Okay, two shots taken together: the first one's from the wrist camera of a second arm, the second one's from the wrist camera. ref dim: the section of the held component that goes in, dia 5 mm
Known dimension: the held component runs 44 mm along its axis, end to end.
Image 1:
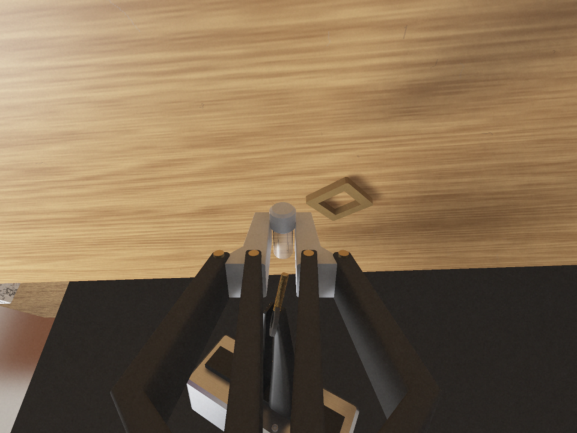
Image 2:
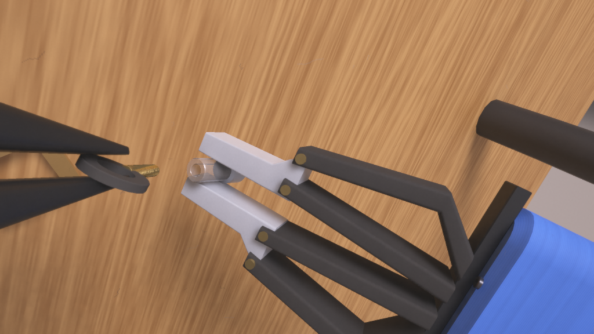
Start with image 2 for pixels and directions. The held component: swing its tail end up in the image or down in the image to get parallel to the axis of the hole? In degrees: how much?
1° up
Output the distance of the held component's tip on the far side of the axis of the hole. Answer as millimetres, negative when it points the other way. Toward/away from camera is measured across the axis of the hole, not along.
+2.5
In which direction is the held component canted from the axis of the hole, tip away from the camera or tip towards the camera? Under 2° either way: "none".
away
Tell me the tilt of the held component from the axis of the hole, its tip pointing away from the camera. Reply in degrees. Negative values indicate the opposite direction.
+28
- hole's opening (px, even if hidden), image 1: (283, 252)
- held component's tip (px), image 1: (285, 274)
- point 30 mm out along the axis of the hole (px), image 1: (283, 285)
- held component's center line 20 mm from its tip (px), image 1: (278, 301)
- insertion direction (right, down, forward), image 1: [0.00, -0.80, -0.61]
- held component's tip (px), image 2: (153, 170)
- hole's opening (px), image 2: (195, 170)
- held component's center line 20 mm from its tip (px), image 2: (132, 171)
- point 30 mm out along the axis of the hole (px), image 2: (140, 171)
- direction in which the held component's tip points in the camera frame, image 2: [-0.05, -0.02, 1.00]
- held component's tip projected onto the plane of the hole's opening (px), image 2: (191, 169)
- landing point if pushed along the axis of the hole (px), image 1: (284, 249)
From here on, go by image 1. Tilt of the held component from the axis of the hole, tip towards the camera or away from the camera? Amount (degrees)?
25° away
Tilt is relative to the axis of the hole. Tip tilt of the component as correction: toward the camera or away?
As correction, the tip should be tilted 25° toward the camera.
